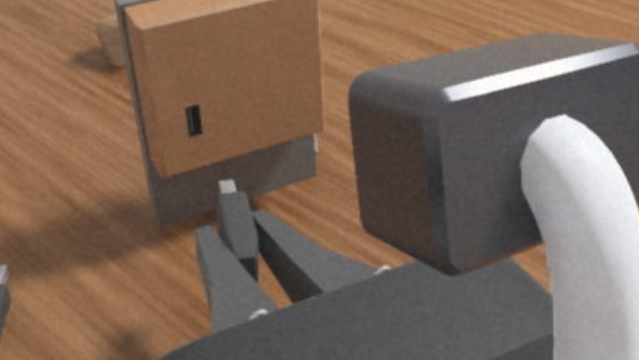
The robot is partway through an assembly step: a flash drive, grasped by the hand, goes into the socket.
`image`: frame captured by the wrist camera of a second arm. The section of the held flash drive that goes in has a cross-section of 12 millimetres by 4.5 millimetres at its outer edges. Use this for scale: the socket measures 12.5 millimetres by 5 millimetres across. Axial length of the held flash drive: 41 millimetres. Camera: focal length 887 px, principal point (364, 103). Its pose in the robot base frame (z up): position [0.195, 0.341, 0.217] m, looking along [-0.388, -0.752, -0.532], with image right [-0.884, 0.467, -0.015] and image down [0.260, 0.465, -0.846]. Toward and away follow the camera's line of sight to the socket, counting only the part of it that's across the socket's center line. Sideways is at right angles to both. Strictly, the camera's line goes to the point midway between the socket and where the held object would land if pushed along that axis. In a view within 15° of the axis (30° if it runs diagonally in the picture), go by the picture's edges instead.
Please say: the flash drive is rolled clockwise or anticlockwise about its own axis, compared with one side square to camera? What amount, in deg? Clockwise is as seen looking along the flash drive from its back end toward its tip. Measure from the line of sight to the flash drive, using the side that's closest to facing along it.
clockwise, 10 degrees
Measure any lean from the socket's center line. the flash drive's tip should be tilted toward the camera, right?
yes
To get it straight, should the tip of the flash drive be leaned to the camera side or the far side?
Lean it 9° to the camera side.
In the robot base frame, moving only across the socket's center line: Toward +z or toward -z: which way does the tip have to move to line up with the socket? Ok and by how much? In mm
+z, 6.9 mm
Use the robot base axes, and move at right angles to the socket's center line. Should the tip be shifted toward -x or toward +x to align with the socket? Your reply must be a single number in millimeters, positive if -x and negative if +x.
2.4
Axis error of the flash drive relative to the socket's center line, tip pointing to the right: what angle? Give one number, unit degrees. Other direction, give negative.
10
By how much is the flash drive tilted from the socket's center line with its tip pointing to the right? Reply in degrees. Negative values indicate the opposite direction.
10
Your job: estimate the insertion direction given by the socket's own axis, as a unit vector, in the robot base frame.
[0.00, -1.00, 0.00]
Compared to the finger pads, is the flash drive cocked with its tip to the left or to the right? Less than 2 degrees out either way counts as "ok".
right
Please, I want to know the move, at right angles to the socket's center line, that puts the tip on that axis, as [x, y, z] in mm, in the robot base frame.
[-2.4, 0.0, 6.9]
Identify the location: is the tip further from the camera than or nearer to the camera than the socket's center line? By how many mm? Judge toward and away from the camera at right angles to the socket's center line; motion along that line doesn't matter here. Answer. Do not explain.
further, 5.6 mm
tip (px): (226, 196)
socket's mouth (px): (194, 120)
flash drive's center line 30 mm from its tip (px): (239, 250)
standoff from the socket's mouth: 36.8 mm
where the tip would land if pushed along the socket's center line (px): (189, 139)
